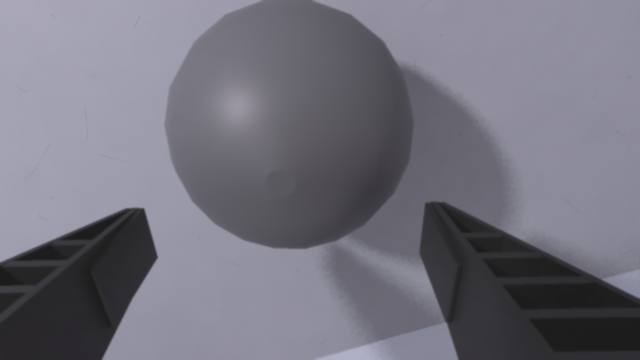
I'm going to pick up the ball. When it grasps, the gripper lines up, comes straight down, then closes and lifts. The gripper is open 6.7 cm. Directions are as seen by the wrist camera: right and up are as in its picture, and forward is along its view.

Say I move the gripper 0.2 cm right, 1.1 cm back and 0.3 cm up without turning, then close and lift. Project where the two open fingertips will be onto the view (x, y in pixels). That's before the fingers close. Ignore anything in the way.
(139, 226) and (445, 220)

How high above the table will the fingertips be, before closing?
5.8 cm

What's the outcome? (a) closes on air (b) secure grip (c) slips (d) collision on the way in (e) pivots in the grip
c

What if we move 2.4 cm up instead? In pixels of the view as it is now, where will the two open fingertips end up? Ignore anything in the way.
(152, 138) and (421, 132)

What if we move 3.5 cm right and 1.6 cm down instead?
(291, 295) and (562, 291)

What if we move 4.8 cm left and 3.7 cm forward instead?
(63, 217) and (254, 214)

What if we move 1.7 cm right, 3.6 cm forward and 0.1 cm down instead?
(247, 222) and (441, 218)
